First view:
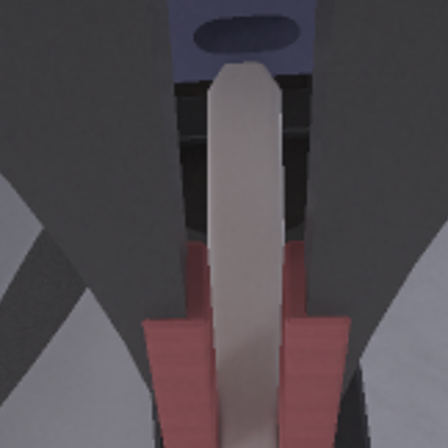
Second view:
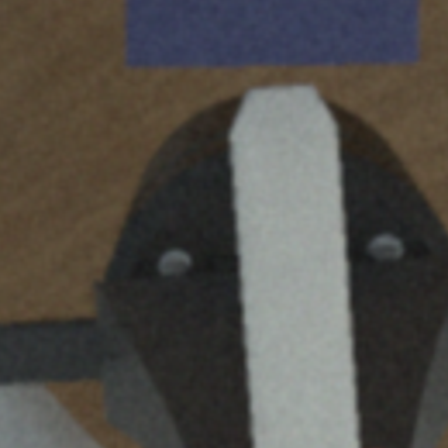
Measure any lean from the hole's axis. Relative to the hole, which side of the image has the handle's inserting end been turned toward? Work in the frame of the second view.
Left

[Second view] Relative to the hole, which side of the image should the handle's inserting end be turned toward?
Right

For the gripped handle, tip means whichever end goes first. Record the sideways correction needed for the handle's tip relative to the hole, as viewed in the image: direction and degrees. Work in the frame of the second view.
Right, 3°

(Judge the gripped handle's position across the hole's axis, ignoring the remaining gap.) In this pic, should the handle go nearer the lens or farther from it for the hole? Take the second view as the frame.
Farther

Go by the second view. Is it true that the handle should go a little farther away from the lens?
Yes

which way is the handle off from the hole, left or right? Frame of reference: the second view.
right

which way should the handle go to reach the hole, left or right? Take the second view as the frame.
left

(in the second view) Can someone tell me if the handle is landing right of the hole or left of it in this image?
It's landing right of it.
